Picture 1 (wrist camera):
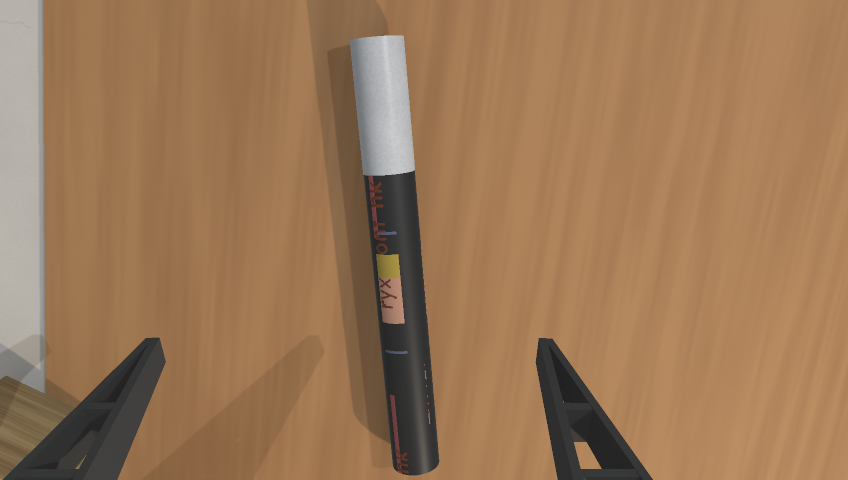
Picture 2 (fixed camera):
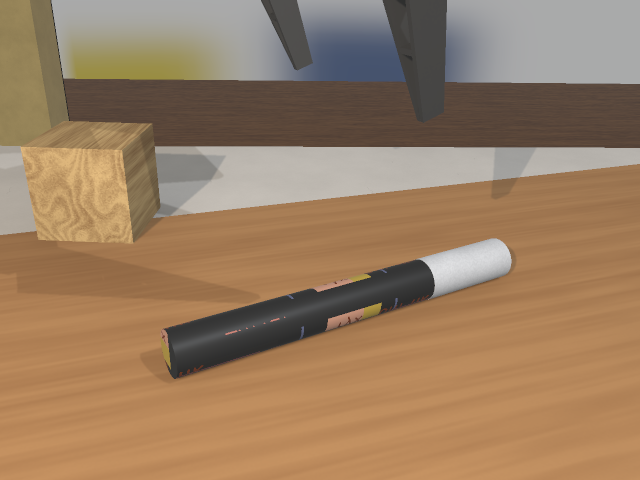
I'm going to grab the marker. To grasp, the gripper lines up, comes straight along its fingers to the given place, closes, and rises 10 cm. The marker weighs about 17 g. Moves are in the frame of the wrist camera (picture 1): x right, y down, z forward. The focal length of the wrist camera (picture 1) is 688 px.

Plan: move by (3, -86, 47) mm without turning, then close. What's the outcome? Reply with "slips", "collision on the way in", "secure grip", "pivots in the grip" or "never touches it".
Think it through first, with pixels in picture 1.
Open fingertips: (237, 16) and (521, 17)
Their height above the table: 18 mm
Way in: clear.
Between the pads: nothing. They close 3 mm to the side of it.
Answer: never touches it

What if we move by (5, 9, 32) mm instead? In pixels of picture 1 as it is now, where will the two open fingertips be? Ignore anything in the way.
(229, 366) and (536, 366)

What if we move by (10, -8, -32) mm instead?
(149, 335) and (626, 336)

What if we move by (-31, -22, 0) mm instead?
(18, 245) and (393, 246)
